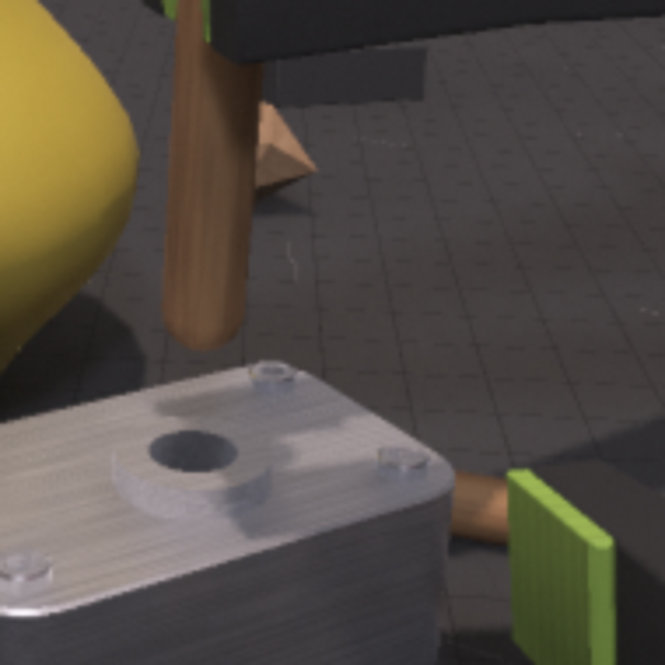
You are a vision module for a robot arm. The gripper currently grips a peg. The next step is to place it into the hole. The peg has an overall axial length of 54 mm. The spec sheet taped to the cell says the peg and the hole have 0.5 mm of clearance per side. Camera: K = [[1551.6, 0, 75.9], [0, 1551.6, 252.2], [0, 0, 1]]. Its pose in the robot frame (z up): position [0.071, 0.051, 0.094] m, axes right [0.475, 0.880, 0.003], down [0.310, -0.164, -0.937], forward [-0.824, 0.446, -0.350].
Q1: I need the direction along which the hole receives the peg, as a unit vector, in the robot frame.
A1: [0.00, 0.00, -1.00]
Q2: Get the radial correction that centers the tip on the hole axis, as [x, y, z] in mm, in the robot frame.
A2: [-0.6, 0.0, 0.0]
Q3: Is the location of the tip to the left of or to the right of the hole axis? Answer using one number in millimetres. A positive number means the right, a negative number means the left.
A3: +0.4
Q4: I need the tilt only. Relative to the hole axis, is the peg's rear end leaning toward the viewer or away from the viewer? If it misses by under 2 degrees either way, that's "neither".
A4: toward
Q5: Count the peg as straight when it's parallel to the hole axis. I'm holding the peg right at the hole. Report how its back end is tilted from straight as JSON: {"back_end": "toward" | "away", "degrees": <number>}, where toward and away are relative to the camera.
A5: {"back_end": "toward", "degrees": 5.3}
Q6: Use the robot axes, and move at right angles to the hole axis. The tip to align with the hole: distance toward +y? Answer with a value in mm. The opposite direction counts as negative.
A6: 0.0
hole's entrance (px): [193, 451]
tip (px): [200, 345]
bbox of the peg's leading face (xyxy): [182, 335, 219, 354]
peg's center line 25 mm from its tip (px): [217, 86]
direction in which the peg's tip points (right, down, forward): [-0.02, 0.90, 0.44]
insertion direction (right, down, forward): [0.00, 0.94, 0.35]
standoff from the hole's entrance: 11.2 mm
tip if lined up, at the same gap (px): [196, 342]
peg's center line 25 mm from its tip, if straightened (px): [209, 77]
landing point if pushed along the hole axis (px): [197, 453]
